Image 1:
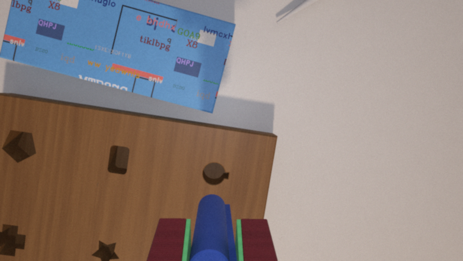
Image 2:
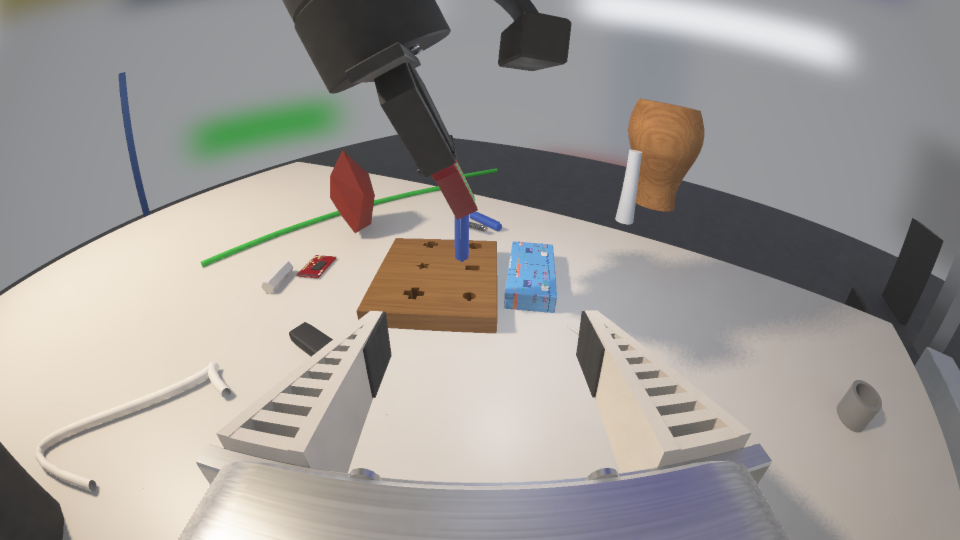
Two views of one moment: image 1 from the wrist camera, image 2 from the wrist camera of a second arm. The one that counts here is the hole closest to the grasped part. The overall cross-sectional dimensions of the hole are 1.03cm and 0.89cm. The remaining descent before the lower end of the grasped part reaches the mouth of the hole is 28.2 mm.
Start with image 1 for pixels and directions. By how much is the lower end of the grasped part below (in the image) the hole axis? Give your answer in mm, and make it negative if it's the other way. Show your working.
Tip at (211, 207), hole at (214, 173)
Gap along the axis ≈ 28.2 mm
Pushed straight in, it lands at (212, 186)
Its miss has a component of 12.3 px down in the image
Scale that way ≈ 2.49 px/mm
Offset = 12.3 / 2.49 = 4.9 mm
Answer: 4.9
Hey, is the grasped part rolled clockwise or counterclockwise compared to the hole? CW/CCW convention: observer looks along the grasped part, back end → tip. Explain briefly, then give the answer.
Across its tip, its midline runs from (196, 207) to (227, 207)
Matched to the hole, that would run from (196, 205) to (227, 209)
So it's rolled about 8° counterclockwise
Answer: counterclockwise
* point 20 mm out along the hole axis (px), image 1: (213, 185)
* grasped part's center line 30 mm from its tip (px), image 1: (210, 244)
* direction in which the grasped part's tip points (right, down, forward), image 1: [-0.05, -0.08, 1.00]
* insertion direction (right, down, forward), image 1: [-0.05, -0.08, 1.00]
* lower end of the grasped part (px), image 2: (461, 257)
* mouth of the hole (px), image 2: (469, 295)
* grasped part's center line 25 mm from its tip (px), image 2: (461, 220)
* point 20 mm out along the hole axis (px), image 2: (469, 269)
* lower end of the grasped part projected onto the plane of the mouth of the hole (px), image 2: (461, 295)
